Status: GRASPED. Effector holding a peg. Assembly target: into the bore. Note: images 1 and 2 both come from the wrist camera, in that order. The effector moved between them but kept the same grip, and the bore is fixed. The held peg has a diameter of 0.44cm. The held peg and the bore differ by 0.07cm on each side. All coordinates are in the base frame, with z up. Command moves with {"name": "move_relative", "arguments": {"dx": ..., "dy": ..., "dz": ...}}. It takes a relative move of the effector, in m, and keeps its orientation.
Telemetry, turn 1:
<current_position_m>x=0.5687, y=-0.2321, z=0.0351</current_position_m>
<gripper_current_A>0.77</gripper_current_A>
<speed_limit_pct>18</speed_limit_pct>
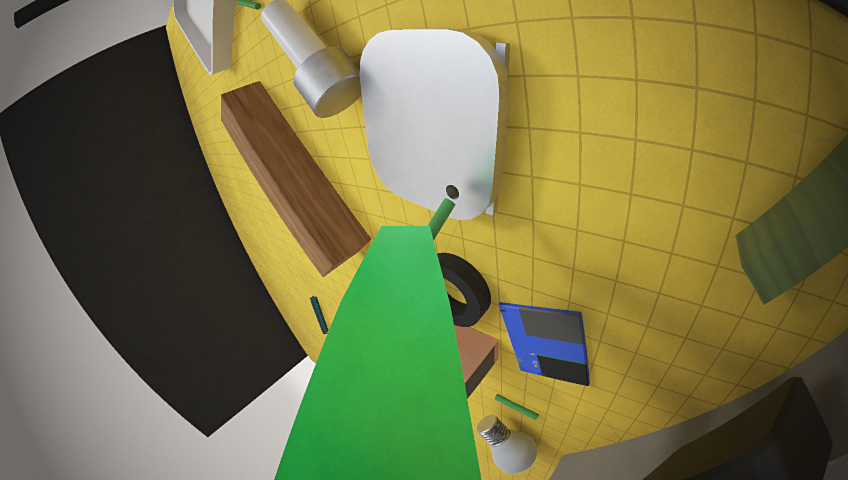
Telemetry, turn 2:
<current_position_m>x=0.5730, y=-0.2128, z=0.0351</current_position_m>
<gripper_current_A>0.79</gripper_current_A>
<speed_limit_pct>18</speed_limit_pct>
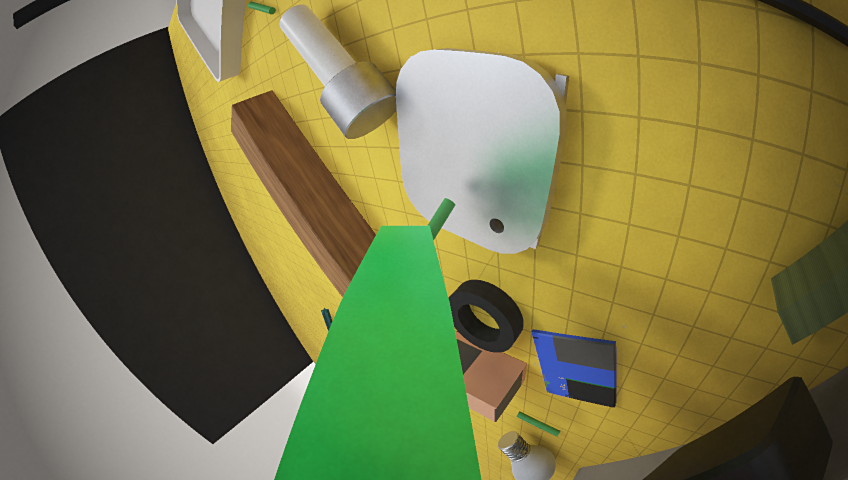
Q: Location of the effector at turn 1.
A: x=0.5687, y=-0.2321, z=0.0351
